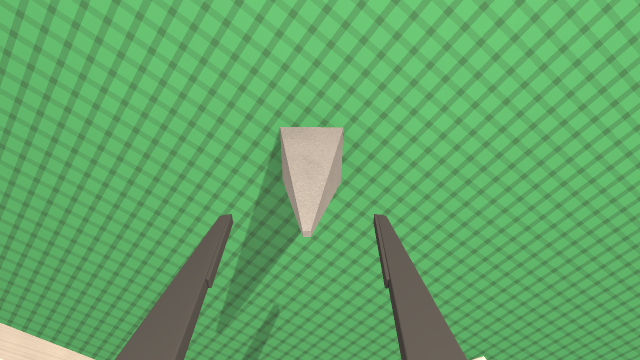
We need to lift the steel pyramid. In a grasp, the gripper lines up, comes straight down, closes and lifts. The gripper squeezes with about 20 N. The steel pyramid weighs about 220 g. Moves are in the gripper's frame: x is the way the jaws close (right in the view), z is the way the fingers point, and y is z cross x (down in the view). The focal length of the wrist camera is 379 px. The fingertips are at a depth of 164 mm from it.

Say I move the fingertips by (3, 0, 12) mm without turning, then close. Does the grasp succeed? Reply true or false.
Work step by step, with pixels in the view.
Open fingertips: (245, 203) and (377, 203)
Their height above the table: 45 mm
Way in: clear.
The fingers overlap it by 23 mm from their tips.
Width at the pads: 13 mm
Once gripped, the pads press on it about 15° from head-on.
Weight: about 220 g
Center of mass: (310, 172), 1 mm horizontally from the middle of where it's gripped
The pads can hold that.
Answer: true

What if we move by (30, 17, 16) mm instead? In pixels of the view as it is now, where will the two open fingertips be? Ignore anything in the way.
(305, 226) and (429, 225)

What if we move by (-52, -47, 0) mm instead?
(75, 118) and (239, 117)

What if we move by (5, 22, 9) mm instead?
(252, 242) and (379, 242)
